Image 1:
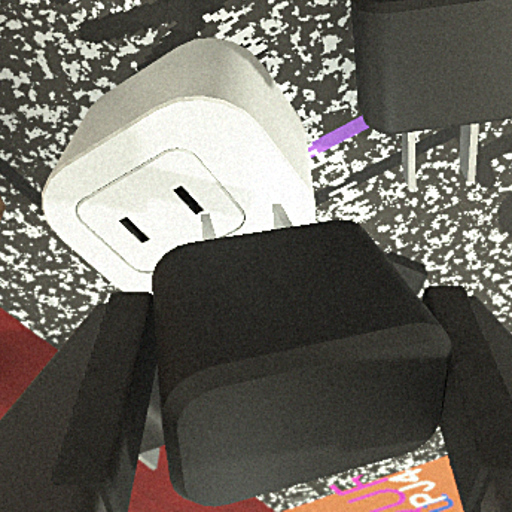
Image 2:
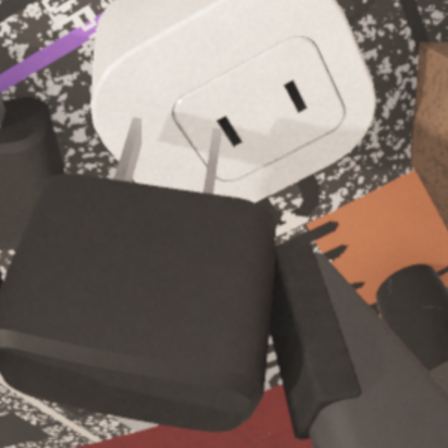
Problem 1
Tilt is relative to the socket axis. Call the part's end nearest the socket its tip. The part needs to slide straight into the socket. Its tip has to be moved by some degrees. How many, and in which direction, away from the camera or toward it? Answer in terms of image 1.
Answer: 12 degrees, toward the camera.
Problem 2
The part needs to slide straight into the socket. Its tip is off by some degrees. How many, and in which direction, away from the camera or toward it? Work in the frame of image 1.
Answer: 12 degrees, away from the camera.
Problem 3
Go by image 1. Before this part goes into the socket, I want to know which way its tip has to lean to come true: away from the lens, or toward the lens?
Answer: Toward the lens
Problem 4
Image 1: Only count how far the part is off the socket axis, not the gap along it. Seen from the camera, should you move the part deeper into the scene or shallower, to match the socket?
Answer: Deeper
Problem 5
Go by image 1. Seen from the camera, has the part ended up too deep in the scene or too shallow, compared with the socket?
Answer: Too shallow
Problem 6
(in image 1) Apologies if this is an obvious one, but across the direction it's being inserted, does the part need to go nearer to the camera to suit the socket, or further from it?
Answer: further
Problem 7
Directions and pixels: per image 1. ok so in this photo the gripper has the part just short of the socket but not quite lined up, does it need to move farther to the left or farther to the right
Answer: farther to the left
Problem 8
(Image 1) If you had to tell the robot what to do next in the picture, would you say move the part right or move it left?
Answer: I'd say move it left.
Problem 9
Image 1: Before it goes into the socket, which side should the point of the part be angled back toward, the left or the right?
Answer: It should be angled back toward the right.
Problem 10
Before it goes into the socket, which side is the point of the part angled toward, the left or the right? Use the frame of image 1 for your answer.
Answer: It's angled toward the left.
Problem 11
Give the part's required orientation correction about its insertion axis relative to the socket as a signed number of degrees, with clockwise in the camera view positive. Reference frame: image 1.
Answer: -33°
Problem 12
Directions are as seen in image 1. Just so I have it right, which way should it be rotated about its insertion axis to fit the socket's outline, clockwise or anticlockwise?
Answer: Anticlockwise
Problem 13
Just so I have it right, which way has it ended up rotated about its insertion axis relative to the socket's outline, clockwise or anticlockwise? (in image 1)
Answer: Clockwise
